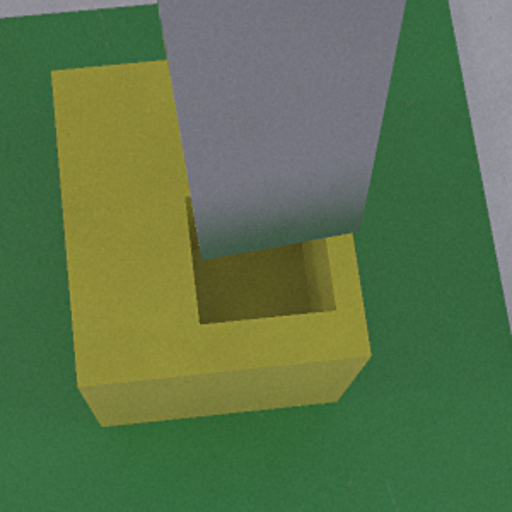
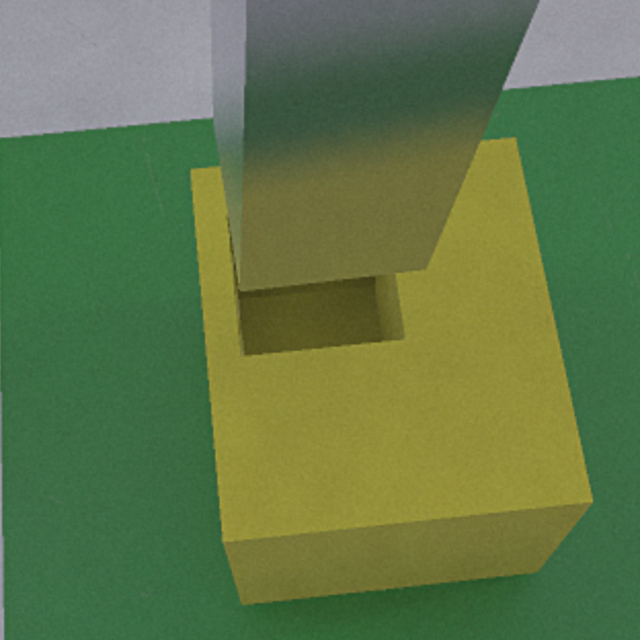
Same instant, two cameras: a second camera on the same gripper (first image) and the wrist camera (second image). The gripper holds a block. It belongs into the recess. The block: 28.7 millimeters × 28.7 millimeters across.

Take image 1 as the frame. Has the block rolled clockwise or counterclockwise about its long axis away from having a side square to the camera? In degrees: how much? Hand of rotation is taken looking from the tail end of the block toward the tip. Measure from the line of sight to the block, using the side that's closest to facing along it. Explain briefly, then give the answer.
Across its tip, its midline runs from [194, 192] to [338, 166]
Square to the camera, that would run from [193, 181] to [340, 177]
So it's rolled about 10° counterclockwise
Answer: 10° counterclockwise

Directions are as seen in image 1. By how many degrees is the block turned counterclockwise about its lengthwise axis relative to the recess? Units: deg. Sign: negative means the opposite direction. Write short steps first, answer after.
Across its tip, its midline runs from [194, 192] to [338, 166]
Matched to the recess, that would run from [193, 189] to [339, 169]
So it's rolled about 3° counterclockwise
Answer: +3

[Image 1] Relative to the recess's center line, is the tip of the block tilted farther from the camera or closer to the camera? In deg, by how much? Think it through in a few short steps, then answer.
Tip at [266, 179]
30 mm back along its center line: [265, 70]
If it were straight, that would be at [281, 87]
The difference has a component of 15.2 px farther from the camera
At about 5.97 px/mm, that's 15.2 / 5.97 = 2.5 mm
Its tail end leans asin(2.5 / 30) = 5° that way, so its tip points closer to the camera
Answer: 5° closer

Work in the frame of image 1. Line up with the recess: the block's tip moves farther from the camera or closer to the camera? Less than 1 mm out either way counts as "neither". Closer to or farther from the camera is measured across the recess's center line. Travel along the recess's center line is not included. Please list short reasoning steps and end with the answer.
Image 1: tip at [266, 179], recess at [259, 252]
Image 2: tip at [318, 197], recess at [314, 275]
Let g be the gap along the axis, d the offset away from image 1's camera, and s the offset to the right in image 1
s ≈ -1.3 mm
In image 1 it looks 13.3 mm out along the axis: 0.38 g + 0.93 d + 0.01 s = 13.3
In image 2 it looks 11.8 mm out along the axis: 0.52 g - 0.84 d + 0.15 s = 11.8
Solving: g = 27.8 mm, d = 2.9 mm
Answer: closer

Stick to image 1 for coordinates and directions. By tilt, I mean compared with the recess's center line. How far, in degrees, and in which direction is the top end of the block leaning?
6° to the left

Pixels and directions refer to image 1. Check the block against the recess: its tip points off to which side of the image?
Right

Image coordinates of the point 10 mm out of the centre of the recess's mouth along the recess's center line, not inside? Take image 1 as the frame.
[263, 234]

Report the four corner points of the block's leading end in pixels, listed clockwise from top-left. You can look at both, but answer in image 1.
[183, 131], [323, 105], [354, 230], [205, 257]

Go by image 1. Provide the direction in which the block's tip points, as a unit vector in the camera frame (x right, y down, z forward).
[0.07, 0.30, 0.95]

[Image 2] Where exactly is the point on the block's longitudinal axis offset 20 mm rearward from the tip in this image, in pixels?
[330, 122]

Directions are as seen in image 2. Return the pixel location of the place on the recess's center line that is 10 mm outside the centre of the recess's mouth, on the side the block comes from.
[313, 245]

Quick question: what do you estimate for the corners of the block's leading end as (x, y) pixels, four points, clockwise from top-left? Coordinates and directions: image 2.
[219, 128], [388, 111], [419, 267], [244, 288]

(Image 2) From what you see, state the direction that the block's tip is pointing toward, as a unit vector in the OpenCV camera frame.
[-0.07, 0.23, 0.97]

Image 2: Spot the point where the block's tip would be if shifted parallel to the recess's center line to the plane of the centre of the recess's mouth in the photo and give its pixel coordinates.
[318, 290]

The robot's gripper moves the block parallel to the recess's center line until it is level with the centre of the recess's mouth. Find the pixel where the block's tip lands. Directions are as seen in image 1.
[256, 239]

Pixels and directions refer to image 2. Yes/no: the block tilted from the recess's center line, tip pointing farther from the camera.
yes

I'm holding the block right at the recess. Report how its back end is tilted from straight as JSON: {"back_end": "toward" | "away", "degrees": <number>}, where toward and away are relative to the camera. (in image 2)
{"back_end": "toward", "degrees": 6}
